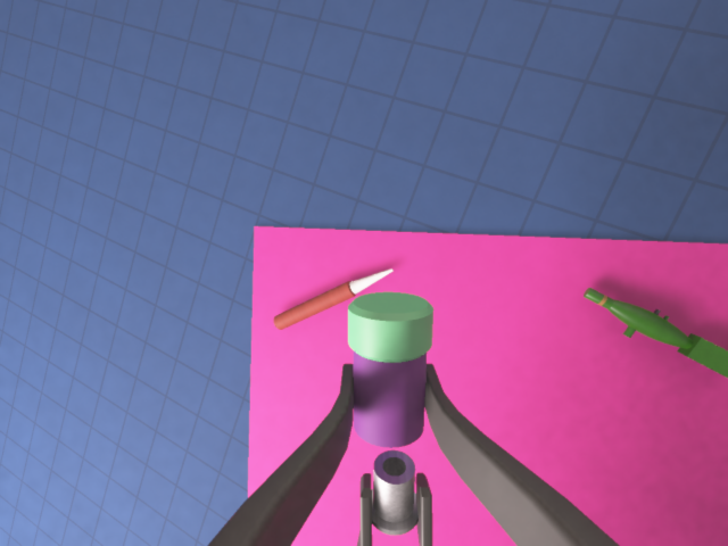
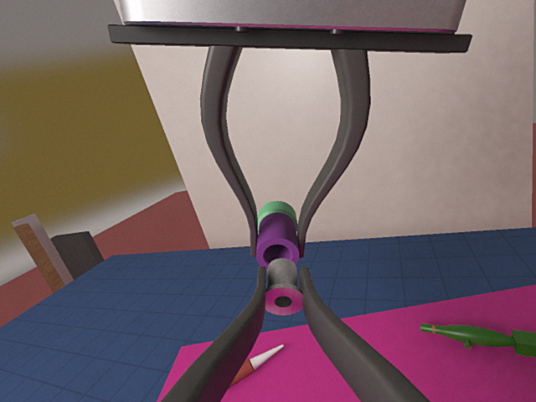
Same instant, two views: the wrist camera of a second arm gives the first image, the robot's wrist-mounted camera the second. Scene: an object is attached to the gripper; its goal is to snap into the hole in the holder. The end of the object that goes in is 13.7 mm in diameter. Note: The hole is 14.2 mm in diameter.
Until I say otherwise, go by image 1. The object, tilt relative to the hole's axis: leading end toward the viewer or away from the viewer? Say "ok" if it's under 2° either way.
Toward

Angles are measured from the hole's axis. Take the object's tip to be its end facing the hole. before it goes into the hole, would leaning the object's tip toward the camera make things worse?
yes

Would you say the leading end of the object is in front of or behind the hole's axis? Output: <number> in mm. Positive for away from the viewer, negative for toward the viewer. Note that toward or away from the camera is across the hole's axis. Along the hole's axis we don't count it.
-3

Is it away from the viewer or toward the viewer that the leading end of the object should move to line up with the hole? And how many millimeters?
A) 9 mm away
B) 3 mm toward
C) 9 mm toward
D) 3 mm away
D
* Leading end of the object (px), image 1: (394, 466)
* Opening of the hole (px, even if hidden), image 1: (388, 424)
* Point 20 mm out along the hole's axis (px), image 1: (387, 476)
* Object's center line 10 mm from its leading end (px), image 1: (393, 489)
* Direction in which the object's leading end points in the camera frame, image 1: [-0.01, -0.95, -0.32]
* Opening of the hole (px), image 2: (277, 256)
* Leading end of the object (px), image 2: (282, 268)
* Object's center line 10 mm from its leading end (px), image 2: (282, 285)
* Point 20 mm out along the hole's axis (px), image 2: (278, 283)
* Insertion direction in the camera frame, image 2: [0.02, -0.44, 0.90]
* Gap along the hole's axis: 13 mm
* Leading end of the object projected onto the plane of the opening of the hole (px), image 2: (281, 251)
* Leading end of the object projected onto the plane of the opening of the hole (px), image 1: (395, 430)

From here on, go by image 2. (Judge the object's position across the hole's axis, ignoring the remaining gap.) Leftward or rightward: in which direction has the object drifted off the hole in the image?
Rightward

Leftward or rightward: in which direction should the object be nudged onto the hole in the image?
Leftward
